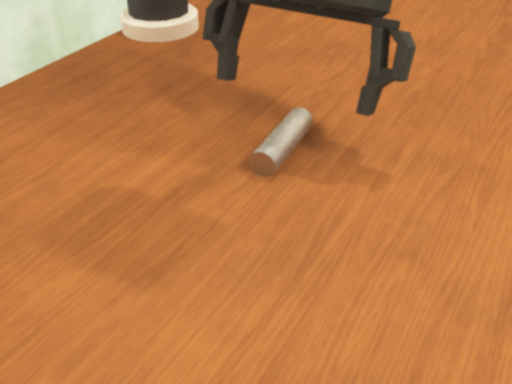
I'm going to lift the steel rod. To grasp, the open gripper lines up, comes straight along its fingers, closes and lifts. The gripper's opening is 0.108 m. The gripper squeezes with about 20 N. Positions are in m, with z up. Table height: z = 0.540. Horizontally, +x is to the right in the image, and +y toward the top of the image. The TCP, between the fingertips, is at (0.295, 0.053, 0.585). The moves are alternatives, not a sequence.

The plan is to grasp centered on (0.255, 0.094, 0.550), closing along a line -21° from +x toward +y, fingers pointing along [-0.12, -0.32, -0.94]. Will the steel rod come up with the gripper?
No.

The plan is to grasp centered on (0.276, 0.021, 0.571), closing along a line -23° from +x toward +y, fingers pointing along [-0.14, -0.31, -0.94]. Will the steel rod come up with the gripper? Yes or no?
No

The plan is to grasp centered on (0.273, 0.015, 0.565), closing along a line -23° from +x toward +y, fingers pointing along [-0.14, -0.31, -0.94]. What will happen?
The fingers miss it, and close on air.

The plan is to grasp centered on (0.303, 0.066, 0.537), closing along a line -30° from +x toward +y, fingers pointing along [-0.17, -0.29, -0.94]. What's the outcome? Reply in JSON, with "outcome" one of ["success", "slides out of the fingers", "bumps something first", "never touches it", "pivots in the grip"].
{"outcome": "bumps something first"}

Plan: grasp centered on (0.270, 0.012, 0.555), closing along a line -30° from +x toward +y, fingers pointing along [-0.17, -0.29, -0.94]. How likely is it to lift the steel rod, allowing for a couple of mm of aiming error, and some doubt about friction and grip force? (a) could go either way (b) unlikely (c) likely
a
